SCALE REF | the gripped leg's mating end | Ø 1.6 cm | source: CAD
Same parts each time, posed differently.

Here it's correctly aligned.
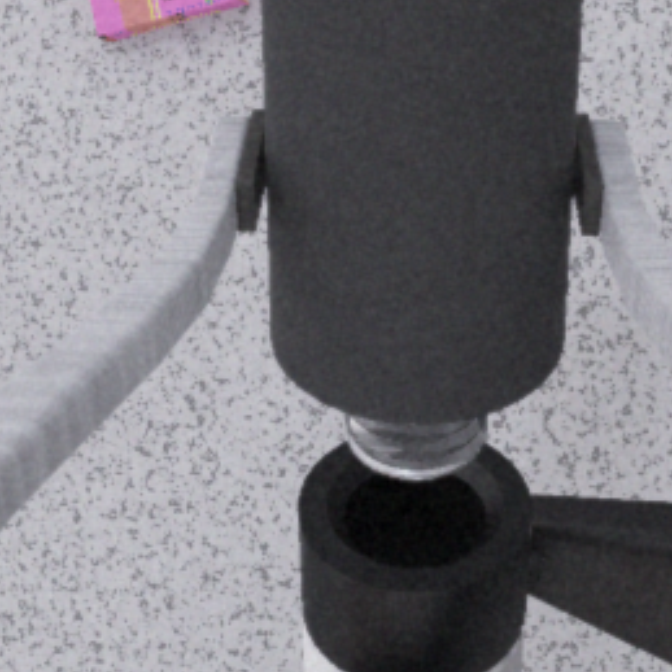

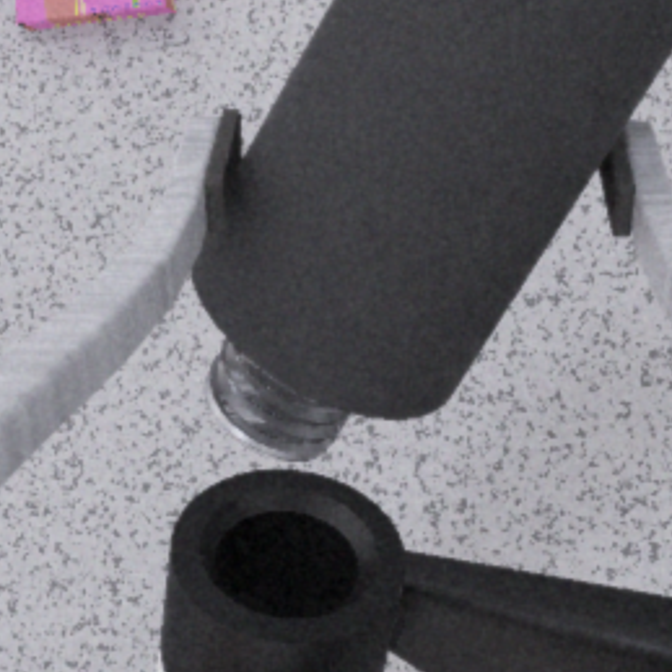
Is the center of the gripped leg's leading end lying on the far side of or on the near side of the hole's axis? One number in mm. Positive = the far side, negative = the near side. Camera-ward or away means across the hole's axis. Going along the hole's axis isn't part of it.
1
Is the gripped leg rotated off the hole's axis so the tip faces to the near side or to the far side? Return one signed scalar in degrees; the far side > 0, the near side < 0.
-2
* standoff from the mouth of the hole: 18 mm

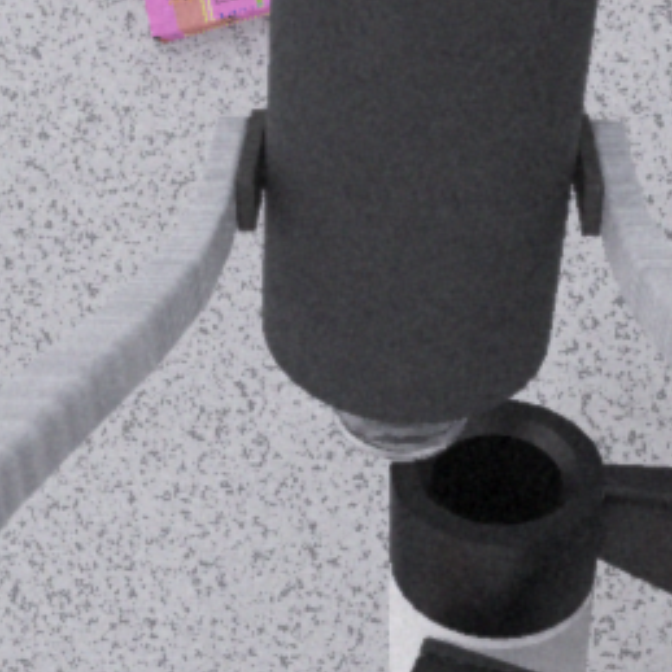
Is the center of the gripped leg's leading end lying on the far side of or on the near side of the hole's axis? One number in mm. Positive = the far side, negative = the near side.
-9
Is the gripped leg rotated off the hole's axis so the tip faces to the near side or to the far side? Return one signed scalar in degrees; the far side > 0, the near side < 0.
7
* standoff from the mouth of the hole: 16 mm

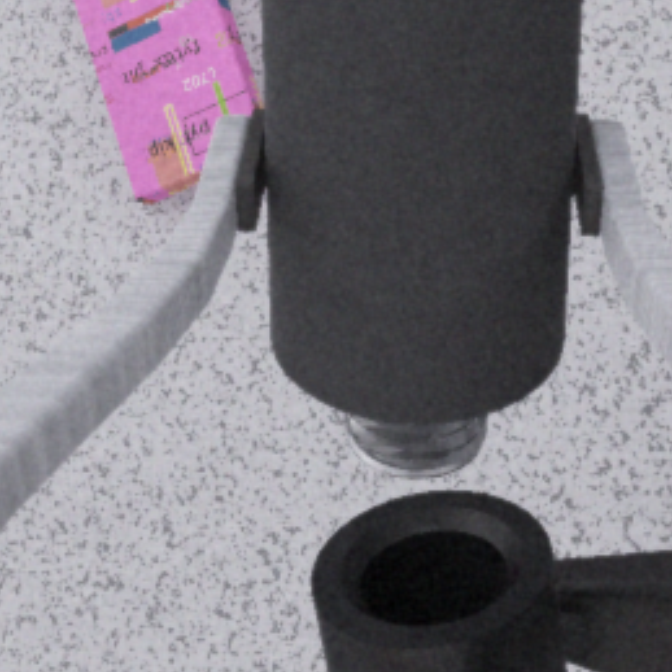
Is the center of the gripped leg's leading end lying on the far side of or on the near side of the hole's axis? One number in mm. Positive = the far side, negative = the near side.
6
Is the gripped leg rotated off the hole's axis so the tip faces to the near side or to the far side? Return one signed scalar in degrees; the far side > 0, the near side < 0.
9
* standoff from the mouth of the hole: 13 mm

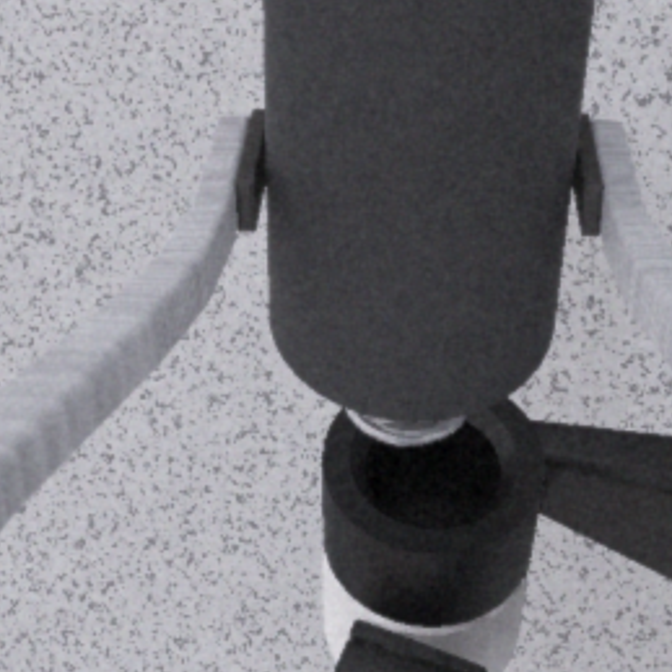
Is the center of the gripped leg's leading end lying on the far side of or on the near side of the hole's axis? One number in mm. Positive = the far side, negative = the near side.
0
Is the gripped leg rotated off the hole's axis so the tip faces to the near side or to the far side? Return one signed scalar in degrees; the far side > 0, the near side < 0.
0
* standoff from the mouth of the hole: 11 mm

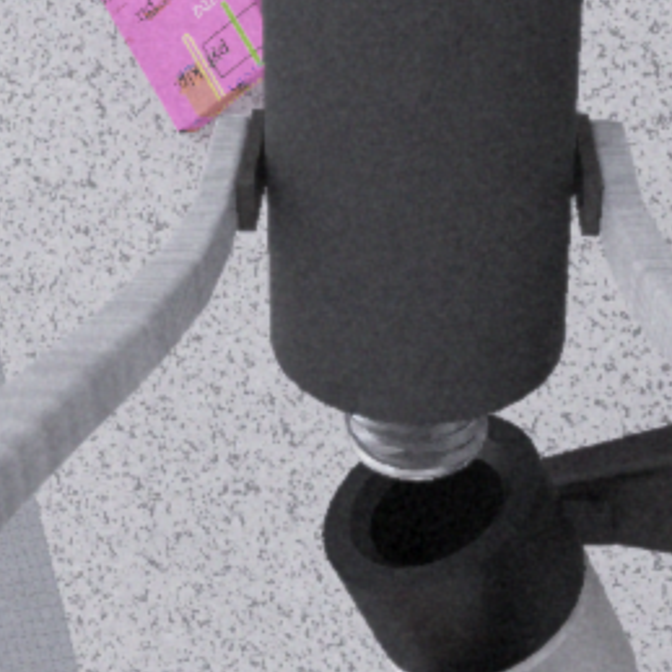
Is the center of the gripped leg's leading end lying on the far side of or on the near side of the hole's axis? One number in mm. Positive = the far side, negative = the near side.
-1
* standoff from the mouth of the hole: 9 mm

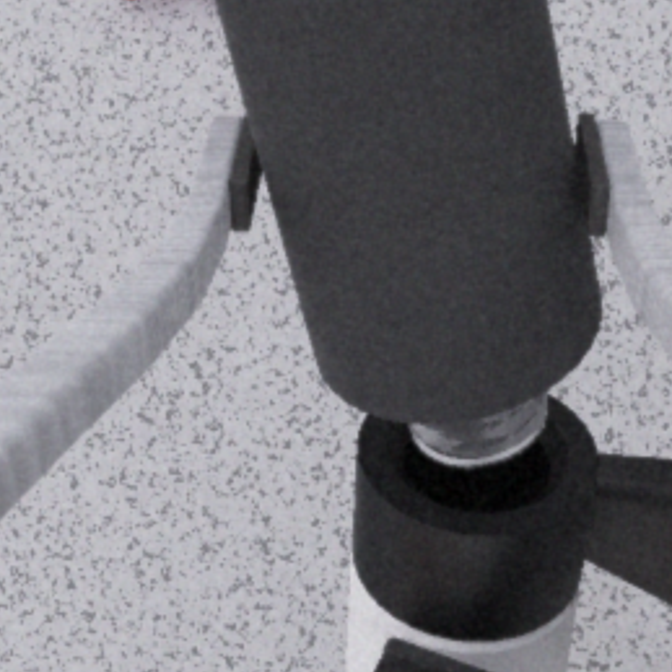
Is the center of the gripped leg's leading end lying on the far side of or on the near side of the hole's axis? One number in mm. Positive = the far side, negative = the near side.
2
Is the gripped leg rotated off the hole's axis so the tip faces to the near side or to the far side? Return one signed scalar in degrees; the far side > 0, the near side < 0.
5
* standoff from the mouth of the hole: 2 mm

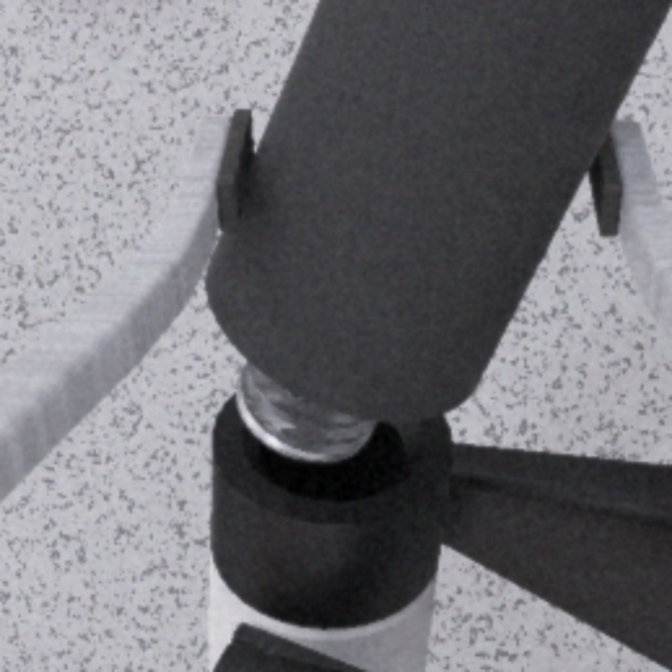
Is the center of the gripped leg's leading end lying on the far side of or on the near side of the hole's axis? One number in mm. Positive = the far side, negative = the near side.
0
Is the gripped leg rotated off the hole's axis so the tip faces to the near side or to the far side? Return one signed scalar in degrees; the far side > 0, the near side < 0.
1
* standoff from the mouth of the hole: 3 mm
